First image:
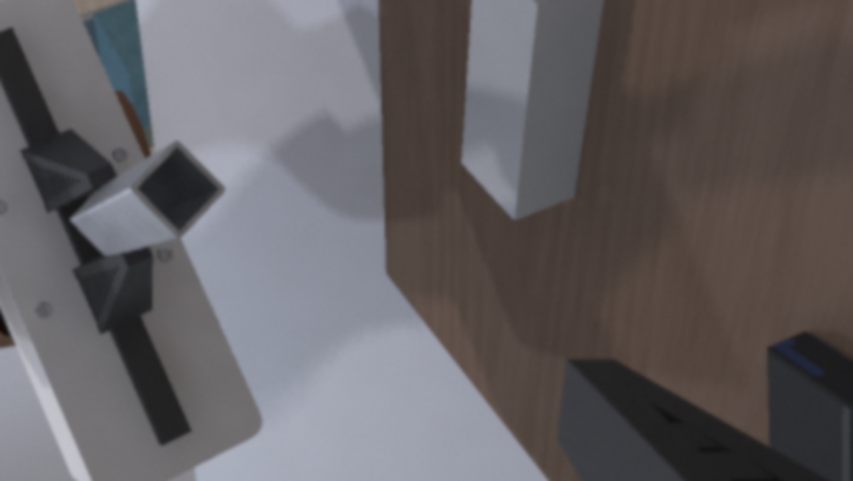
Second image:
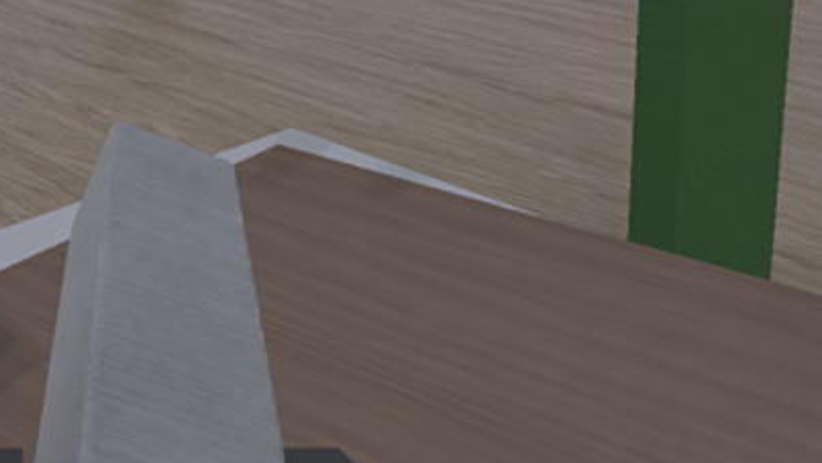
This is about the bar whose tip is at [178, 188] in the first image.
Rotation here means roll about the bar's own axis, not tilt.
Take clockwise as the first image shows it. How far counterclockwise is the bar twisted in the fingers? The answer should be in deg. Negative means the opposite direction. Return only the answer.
21
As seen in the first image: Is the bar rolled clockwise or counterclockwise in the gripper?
counterclockwise
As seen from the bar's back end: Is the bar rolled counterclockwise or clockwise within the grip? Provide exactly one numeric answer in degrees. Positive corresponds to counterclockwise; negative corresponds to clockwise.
-21
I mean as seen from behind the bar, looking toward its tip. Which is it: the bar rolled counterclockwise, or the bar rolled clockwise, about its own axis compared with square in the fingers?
clockwise
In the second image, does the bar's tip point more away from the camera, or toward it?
away
